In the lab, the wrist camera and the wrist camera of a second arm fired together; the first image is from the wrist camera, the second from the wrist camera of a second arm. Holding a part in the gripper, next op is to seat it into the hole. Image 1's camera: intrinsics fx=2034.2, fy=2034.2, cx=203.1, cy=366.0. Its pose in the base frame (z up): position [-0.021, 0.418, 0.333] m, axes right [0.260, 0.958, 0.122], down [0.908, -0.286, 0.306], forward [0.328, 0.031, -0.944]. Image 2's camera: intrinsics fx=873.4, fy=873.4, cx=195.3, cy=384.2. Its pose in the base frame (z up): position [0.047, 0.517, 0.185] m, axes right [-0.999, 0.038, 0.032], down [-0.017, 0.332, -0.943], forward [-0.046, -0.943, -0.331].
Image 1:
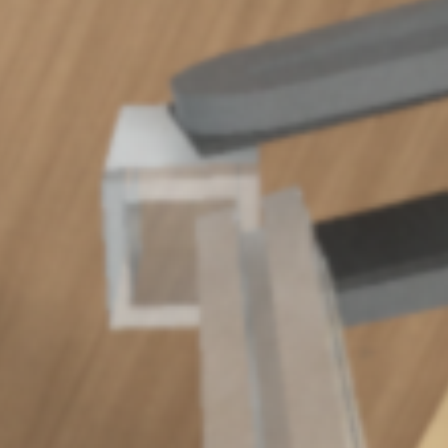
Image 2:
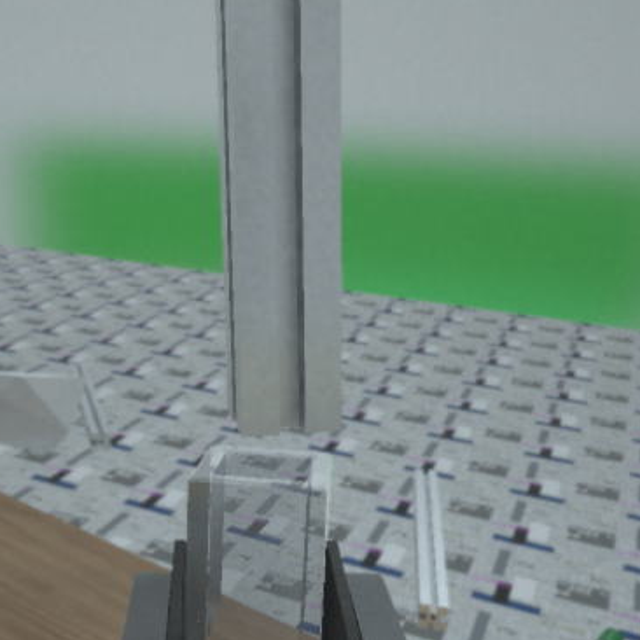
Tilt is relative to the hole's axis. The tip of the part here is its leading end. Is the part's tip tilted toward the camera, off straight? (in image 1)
Yes.
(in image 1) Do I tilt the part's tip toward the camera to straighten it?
No.
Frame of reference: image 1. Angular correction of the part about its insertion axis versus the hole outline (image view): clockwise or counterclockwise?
clockwise
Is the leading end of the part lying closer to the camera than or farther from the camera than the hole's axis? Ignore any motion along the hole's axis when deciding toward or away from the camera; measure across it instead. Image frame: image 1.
Closer
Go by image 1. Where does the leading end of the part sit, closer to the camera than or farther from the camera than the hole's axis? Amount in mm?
Closer, 3 mm
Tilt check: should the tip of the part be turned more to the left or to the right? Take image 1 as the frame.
right
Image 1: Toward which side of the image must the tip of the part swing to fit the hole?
Right
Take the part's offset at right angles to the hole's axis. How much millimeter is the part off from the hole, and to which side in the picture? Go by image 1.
8 mm to the right
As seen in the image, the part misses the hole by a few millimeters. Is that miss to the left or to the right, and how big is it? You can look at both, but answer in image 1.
To the right, 8 mm
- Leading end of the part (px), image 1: (263, 249)
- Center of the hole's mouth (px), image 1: (182, 255)
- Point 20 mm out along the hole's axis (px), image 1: (174, 322)
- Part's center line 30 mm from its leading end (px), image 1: (280, 379)
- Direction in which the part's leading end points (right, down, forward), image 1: [-0.02, -0.40, 0.92]
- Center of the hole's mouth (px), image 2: (264, 464)
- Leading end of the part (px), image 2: (282, 421)
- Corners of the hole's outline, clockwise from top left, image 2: (225, 449), (312, 455), (307, 480), (211, 473)
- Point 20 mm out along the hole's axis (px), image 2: (271, 290)
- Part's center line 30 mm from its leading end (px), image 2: (276, 124)
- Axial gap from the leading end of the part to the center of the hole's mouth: 7 mm
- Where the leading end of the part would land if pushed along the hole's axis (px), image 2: (279, 485)
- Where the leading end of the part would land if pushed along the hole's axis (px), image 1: (263, 228)
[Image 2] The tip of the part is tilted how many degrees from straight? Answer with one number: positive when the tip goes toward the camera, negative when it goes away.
-1.9°
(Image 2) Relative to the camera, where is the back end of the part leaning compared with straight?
Toward the camera
